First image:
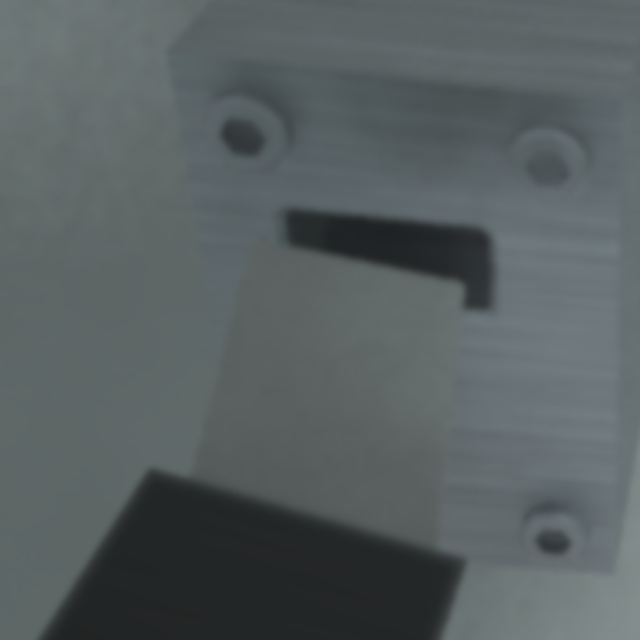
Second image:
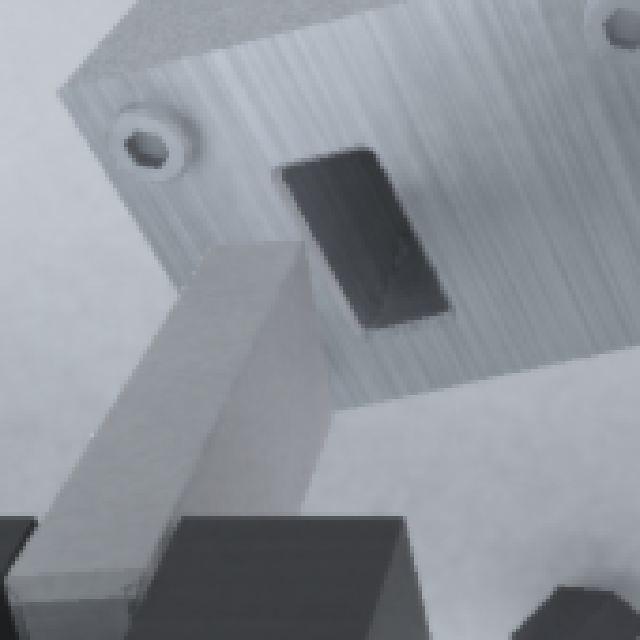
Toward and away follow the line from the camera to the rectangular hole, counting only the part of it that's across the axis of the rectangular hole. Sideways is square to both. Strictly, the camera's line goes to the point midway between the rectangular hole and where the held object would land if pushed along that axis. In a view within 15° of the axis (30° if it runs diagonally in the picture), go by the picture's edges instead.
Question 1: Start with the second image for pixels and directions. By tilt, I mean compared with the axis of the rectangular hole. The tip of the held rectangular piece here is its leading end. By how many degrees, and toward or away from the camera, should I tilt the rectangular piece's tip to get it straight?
11 degrees, toward the camera.
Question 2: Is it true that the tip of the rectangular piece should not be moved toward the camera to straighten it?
No
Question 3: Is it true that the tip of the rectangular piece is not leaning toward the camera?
Yes
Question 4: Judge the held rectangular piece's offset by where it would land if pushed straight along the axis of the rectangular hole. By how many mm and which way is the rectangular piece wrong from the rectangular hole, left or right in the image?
3.4 mm left
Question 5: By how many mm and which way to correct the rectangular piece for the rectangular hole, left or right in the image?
3.4 mm right
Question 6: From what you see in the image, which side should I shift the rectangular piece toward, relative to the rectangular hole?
The right
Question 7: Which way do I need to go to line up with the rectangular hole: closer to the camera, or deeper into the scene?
Closer to the camera.
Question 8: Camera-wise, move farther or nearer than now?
Nearer
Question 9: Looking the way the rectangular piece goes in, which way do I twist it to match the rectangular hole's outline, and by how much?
Counterclockwise, 15°
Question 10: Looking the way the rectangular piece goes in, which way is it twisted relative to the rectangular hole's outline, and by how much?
Clockwise, 15°
